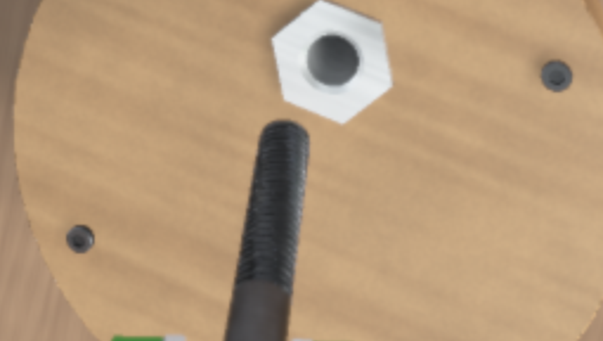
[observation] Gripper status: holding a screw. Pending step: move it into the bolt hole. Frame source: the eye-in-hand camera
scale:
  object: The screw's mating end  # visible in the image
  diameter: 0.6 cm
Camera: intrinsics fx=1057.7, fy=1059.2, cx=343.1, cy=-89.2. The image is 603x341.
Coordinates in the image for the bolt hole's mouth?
(331, 62)
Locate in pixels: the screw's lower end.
(285, 137)
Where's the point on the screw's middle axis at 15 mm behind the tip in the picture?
(270, 237)
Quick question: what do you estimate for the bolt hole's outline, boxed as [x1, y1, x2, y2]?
[305, 36, 358, 88]
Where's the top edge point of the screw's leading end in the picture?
(284, 118)
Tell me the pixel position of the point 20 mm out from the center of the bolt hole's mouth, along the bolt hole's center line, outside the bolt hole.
(299, 109)
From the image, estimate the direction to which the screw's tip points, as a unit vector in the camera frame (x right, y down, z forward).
[0.05, -0.49, 0.87]
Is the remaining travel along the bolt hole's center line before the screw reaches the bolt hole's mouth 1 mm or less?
No
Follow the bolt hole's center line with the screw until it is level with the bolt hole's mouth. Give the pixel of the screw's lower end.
(330, 70)
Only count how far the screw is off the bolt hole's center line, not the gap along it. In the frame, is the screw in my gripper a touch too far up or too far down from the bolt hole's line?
down
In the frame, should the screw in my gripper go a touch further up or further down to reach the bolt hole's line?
up
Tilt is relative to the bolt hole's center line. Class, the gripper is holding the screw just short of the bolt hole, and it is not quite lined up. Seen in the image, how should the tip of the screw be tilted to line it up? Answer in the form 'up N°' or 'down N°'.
down 20.6°
